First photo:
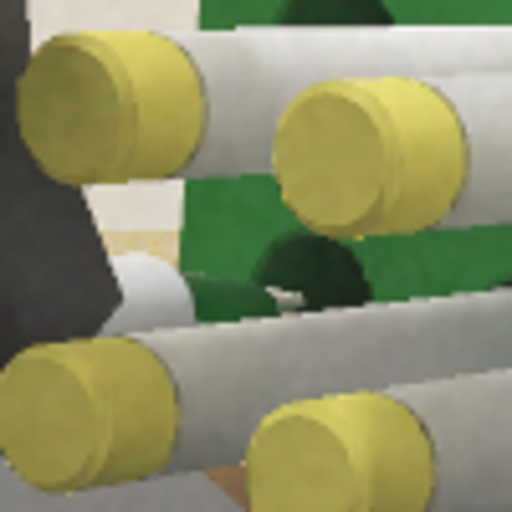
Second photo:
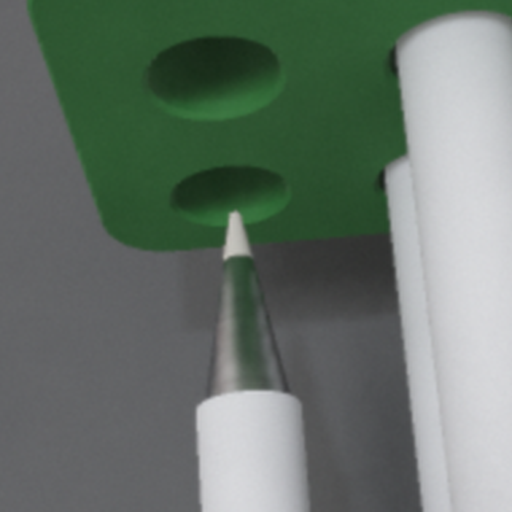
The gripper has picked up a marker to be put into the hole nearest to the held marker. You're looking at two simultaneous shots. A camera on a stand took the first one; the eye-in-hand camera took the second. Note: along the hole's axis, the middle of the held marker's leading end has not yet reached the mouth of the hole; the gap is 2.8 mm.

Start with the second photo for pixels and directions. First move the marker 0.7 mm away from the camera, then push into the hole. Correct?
Yes. It's already straight, so go ahead.
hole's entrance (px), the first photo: (310, 305)
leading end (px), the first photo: (298, 301)
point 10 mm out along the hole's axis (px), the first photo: (251, 312)
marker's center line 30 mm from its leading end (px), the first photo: (112, 322)
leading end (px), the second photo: (235, 214)
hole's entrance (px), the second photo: (230, 197)
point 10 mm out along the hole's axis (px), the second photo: (235, 270)
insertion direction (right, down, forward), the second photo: [-0.06, -0.95, 0.31]
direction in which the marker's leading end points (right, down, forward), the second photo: [-0.06, -0.95, 0.31]
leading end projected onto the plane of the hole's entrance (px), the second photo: (233, 194)
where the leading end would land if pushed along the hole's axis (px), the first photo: (314, 299)
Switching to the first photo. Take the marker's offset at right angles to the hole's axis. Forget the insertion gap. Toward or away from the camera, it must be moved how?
Away from the camera
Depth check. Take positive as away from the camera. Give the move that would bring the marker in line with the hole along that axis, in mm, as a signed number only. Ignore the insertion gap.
+0.6
